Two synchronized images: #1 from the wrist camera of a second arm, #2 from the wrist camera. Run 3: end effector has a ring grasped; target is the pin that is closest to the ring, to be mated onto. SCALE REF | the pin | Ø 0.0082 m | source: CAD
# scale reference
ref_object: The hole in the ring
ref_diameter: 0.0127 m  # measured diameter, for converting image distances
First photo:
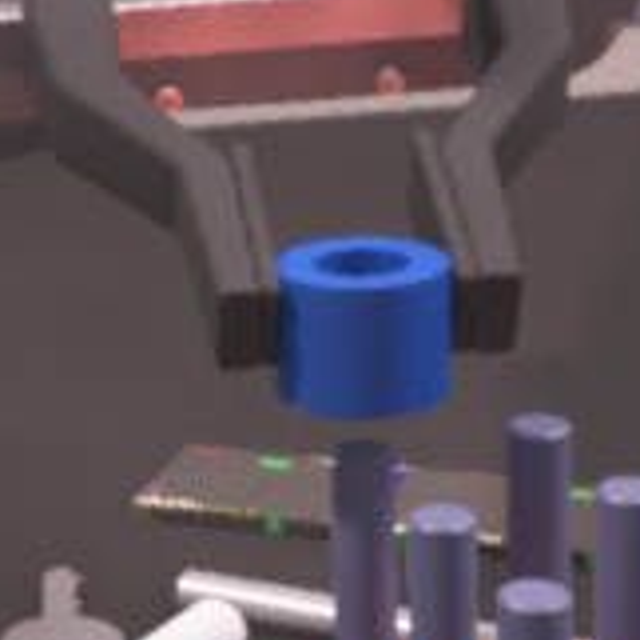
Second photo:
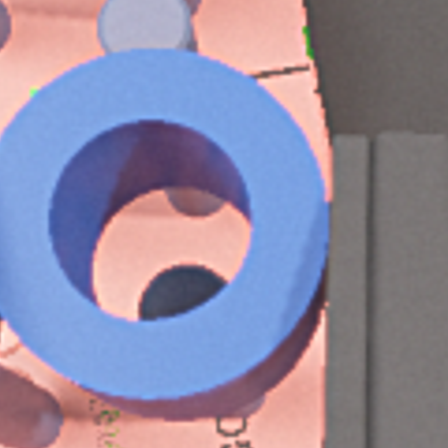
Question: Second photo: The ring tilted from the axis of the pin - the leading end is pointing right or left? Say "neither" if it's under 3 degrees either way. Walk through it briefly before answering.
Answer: Leading end at (178, 271)
10 mm back along its center line: (163, 244)
If it were straight, that would be at (163, 244)
The difference has a component of 0.0 px right
At about 14.81 px/mm, that's 0.0 / 14.81 = 0.0 mm
Its upper end leans asin(0.0 / 10) = 0° that way
Answer: neither
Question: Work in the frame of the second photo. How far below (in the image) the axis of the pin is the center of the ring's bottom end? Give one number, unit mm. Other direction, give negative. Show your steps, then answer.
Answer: Leading end at (178, 271), pin at (187, 312)
Gap along the axis ≈ 8.8 mm
Pushed straight on, it lands at (189, 292)
Its miss has a component of 20.5 px toward the top of the picture
Scale that way ≈ 12.4 px/mm
Offset = 20.5 / 12.4 = 1.7 mm
Answer: -1.7
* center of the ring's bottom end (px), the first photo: (363, 391)
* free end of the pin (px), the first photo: (362, 449)
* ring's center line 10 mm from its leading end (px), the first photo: (362, 318)
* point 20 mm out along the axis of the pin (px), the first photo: (360, 306)
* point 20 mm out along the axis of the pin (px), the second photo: (158, 264)
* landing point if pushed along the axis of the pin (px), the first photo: (364, 453)
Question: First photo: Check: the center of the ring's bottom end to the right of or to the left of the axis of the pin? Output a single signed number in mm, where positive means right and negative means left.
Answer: +0.2
